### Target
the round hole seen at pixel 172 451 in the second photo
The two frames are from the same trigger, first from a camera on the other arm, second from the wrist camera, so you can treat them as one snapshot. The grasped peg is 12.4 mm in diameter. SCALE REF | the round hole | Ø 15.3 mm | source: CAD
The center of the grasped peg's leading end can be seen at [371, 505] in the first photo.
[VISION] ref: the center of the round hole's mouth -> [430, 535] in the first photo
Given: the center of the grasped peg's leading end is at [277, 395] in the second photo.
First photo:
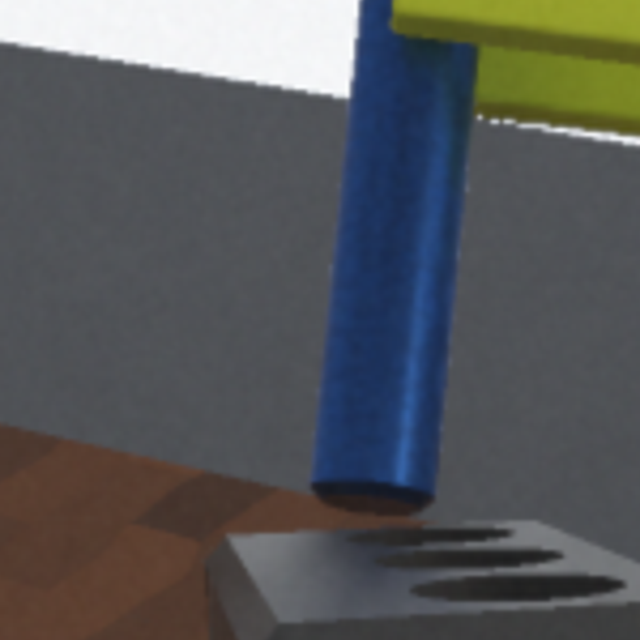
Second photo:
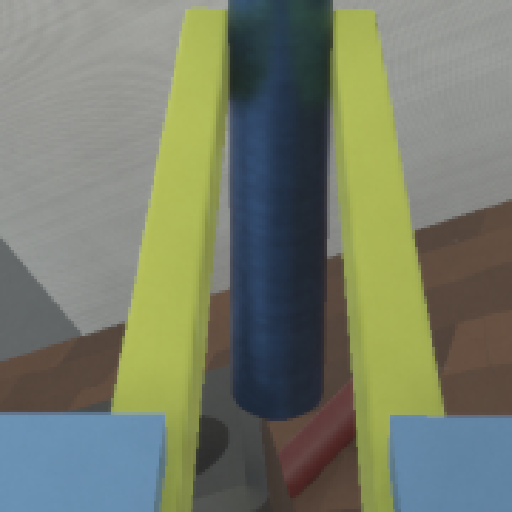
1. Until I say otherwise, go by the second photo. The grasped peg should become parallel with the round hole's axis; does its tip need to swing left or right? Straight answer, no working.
Right
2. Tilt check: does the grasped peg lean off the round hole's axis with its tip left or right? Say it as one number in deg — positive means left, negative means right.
13
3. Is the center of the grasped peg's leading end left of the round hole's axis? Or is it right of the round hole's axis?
Right
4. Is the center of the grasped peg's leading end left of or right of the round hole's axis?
Right
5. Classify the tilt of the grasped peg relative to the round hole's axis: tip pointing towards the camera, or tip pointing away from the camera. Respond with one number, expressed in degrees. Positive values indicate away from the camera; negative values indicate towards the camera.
12
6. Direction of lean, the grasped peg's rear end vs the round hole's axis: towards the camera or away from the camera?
Towards
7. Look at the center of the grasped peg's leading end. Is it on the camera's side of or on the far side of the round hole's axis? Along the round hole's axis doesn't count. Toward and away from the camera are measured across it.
Far side
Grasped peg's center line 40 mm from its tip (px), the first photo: [411, 105]
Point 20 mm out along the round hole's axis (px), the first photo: [422, 307]
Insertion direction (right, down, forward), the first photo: [0.03, 0.98, 0.20]
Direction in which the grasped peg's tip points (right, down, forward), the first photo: [-0.10, 0.99, -0.07]
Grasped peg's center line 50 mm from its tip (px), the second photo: [280, 53]
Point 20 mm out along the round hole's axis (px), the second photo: [130, 314]
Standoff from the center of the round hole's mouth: 1.6 mm
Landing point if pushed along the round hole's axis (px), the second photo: [280, 405]
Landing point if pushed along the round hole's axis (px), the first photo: [371, 522]
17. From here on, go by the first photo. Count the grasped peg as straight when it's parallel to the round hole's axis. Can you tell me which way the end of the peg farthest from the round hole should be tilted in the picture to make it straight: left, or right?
Left
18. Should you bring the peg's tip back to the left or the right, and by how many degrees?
The right, 8°
